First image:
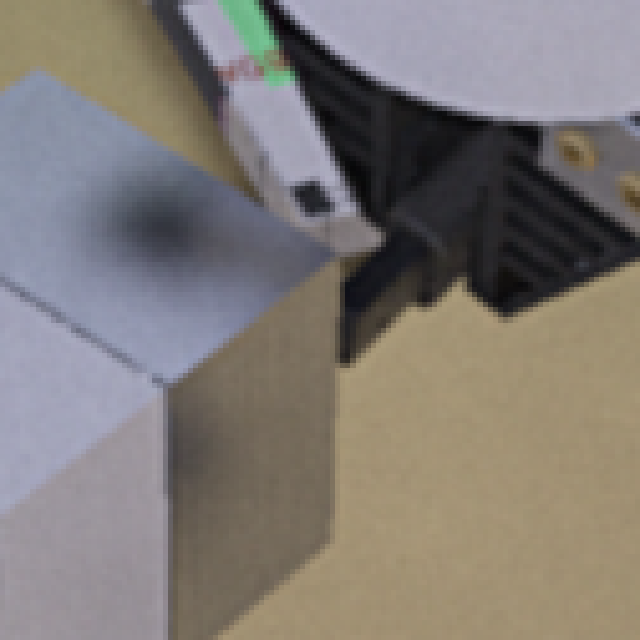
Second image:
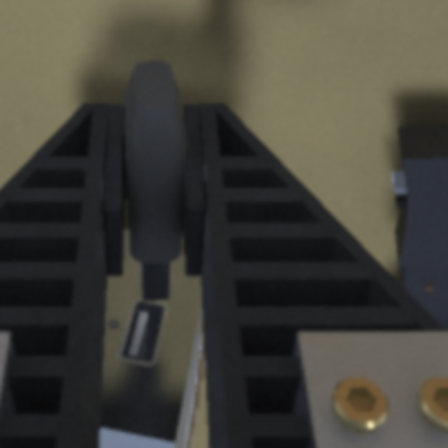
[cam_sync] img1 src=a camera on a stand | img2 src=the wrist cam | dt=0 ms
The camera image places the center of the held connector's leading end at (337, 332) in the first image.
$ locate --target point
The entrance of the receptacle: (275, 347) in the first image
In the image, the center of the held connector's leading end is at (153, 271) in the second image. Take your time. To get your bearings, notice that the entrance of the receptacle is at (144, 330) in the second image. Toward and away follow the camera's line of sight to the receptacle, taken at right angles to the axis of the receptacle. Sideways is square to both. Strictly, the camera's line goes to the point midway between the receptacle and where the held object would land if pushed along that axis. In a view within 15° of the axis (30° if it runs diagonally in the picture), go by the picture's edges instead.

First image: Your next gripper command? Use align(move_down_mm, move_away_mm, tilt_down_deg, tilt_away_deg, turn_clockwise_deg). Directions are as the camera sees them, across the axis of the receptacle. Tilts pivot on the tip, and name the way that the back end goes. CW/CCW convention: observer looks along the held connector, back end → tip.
align(-2.8, -3.6, 6, 6, 14)

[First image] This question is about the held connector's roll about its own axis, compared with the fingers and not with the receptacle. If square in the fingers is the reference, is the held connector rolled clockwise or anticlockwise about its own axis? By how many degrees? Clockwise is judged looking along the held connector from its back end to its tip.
3 deg anticlockwise

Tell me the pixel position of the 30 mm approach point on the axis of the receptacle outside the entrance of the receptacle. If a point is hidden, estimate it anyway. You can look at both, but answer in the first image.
(458, 206)

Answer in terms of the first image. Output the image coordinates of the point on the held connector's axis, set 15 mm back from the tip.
(425, 246)

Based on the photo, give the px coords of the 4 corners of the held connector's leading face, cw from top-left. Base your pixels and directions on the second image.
(139, 244), (164, 243), (169, 301), (142, 302)

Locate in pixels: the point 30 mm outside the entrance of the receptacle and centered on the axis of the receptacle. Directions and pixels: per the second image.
(153, 195)

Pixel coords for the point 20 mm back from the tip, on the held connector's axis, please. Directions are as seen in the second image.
(153, 191)

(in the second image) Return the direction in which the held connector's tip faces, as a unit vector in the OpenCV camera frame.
[0.00, 0.75, 0.66]

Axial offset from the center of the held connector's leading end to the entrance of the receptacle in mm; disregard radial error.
9.7 mm

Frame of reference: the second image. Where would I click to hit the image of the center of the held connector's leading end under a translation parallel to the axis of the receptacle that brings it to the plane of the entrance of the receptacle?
(151, 311)

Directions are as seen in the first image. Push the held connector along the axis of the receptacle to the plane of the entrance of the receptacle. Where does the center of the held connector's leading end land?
(277, 379)

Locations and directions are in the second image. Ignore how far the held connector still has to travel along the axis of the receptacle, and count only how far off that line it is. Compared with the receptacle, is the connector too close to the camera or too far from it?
Too far
